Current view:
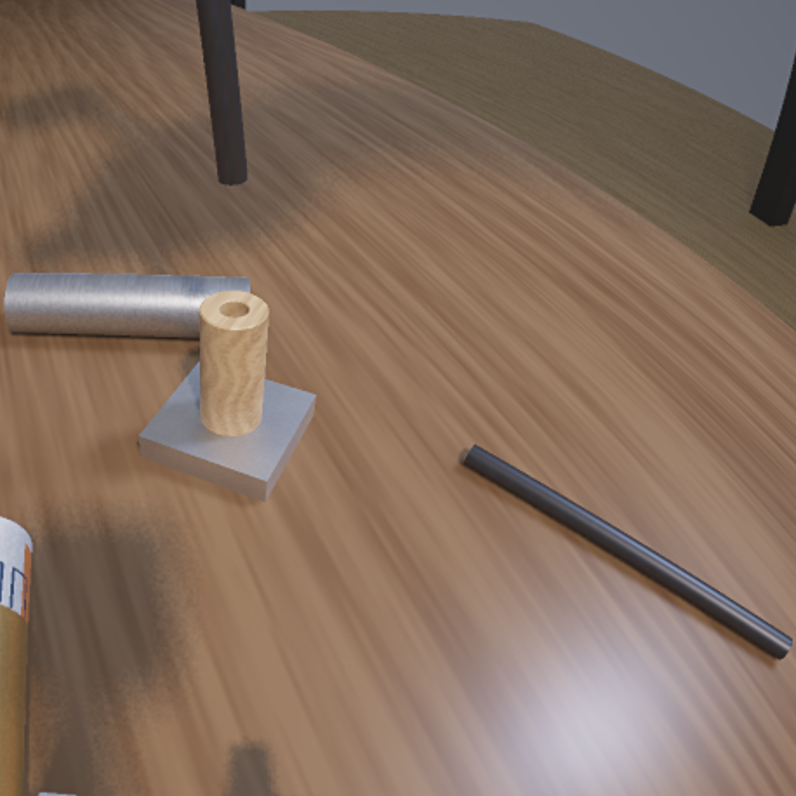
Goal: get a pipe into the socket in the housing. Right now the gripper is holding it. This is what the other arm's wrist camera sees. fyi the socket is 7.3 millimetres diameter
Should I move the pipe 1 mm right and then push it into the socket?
Not yet. Swing the pipe's upper end 6° right and 5° farther from the camera, pivoting on its tip. Then make that move, and push it straight in.

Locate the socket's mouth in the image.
(234, 308)

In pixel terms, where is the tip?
(233, 178)

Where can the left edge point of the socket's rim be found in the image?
(219, 308)

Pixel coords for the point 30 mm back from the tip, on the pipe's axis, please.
(218, 48)

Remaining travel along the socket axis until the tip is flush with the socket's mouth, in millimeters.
34 mm

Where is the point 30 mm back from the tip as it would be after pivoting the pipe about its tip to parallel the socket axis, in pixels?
(234, 44)

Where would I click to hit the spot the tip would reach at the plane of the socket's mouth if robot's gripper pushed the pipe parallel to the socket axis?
(230, 308)
